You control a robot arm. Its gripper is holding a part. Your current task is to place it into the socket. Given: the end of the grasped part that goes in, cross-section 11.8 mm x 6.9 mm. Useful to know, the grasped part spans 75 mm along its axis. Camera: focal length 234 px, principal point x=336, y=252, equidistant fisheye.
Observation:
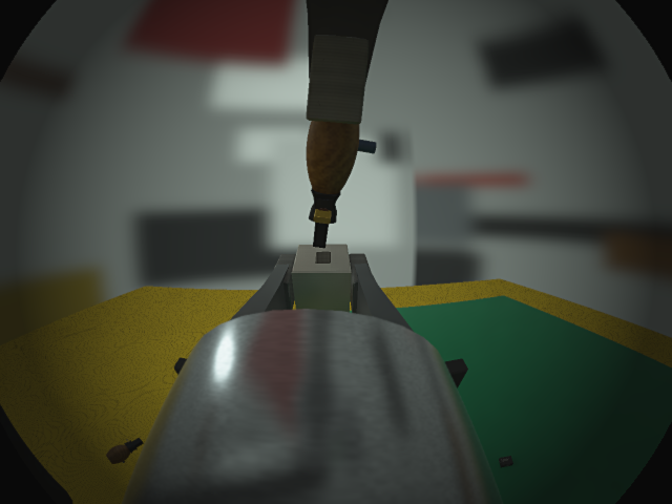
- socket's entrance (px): x=323, y=257
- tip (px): x=319, y=241
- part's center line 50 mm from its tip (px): x=331, y=151
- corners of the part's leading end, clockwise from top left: x=315, y=235, x=326, y=237, x=325, y=248, x=312, y=246
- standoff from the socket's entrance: 8.4 mm
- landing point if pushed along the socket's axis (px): x=320, y=255
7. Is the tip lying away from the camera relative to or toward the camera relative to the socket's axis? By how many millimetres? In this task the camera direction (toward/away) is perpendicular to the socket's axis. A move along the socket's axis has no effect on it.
away, 2.6 mm
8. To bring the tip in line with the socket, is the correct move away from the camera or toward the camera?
toward
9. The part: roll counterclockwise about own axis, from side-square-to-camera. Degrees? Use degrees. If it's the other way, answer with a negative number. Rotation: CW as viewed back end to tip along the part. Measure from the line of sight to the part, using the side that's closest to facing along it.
-1
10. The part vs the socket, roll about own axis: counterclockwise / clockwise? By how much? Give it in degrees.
clockwise, 2°
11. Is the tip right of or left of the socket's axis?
left
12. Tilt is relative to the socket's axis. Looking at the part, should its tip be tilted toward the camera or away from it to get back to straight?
toward
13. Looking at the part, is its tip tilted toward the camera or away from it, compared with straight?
away
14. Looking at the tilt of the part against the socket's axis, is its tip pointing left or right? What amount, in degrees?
left, 7°
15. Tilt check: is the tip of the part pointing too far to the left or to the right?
left
